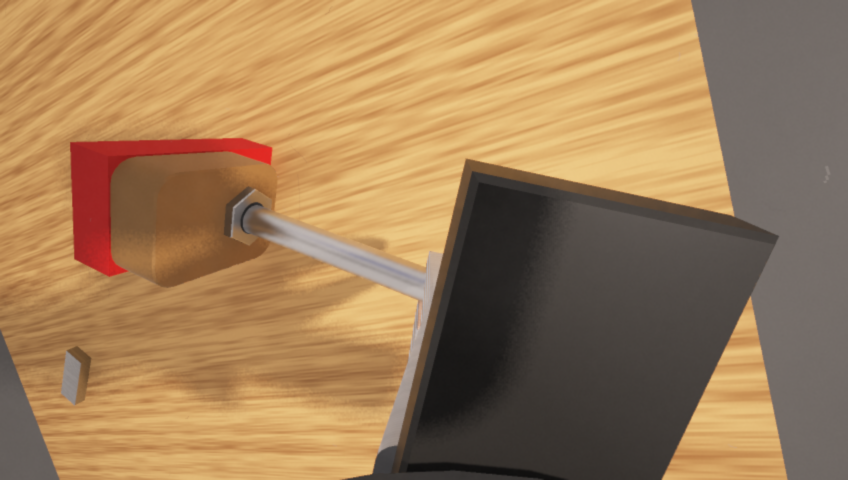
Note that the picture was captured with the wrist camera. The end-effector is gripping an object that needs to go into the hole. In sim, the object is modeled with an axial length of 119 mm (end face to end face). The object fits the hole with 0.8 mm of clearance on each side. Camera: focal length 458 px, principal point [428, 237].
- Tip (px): [253, 219]
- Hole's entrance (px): [253, 218]
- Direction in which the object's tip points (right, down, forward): [-0.89, -0.31, 0.32]
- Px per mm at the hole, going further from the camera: 1.8
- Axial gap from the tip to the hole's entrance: 1.2 mm
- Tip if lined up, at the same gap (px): [255, 218]
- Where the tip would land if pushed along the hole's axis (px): [251, 218]

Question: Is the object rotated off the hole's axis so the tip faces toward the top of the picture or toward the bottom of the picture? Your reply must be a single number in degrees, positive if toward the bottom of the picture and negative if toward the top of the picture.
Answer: 0

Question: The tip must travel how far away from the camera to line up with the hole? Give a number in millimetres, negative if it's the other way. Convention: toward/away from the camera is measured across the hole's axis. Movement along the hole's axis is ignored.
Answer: 0.7
